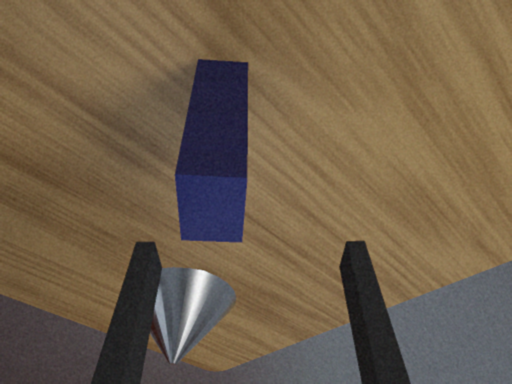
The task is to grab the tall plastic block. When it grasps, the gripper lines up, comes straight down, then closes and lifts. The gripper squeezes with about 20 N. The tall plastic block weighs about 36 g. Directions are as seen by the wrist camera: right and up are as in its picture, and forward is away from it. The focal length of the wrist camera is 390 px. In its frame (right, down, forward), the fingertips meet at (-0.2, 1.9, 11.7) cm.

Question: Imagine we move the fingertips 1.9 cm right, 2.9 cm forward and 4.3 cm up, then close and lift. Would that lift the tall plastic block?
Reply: No.
